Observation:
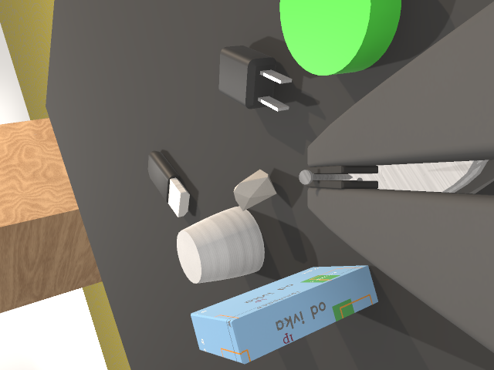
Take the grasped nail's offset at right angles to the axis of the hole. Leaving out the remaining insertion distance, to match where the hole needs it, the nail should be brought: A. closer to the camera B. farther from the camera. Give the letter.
B

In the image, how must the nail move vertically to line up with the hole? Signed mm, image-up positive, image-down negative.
-1.2 mm

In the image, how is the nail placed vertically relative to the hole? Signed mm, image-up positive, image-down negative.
+1.2 mm
